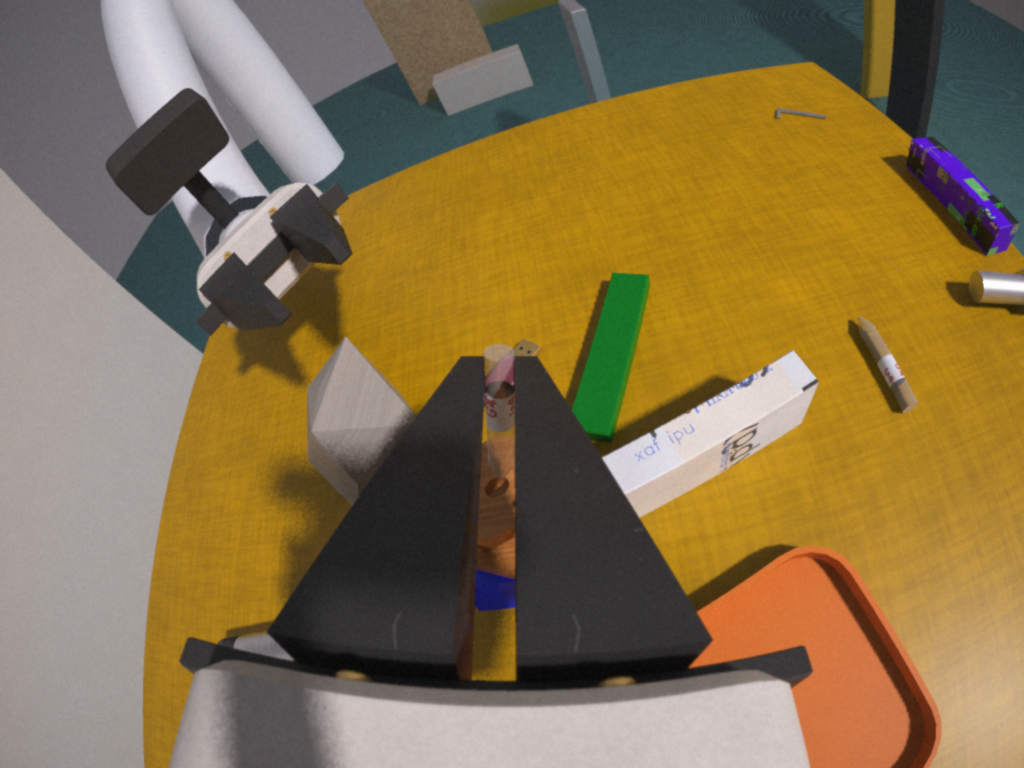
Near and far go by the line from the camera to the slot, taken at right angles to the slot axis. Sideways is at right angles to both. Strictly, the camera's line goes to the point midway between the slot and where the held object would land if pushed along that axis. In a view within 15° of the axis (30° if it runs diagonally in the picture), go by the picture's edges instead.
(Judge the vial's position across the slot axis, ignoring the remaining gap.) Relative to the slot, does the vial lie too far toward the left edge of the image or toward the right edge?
It lies too far toward the right edge.

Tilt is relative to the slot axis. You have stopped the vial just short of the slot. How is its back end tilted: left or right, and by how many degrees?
Right, 18°

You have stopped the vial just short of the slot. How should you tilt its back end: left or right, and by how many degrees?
Left, 18°
